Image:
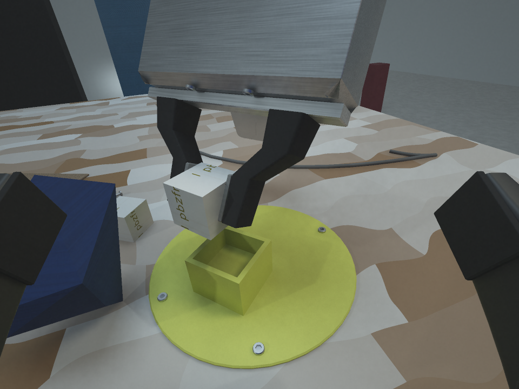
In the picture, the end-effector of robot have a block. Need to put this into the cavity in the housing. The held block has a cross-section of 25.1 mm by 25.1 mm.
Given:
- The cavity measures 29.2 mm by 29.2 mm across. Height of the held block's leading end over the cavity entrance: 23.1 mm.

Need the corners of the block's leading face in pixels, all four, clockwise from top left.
(174, 223), (208, 199), (243, 212), (210, 240)
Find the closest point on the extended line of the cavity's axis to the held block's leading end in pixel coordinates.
(224, 216)
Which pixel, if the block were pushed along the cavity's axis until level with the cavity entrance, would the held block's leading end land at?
(215, 251)
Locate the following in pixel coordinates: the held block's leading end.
(209, 217)
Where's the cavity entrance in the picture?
(229, 249)
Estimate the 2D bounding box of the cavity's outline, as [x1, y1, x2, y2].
[192, 227, 264, 277]
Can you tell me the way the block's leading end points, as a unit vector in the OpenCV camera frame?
[0.05, 0.85, 0.53]
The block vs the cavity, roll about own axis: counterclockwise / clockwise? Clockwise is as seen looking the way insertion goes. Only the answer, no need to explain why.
clockwise
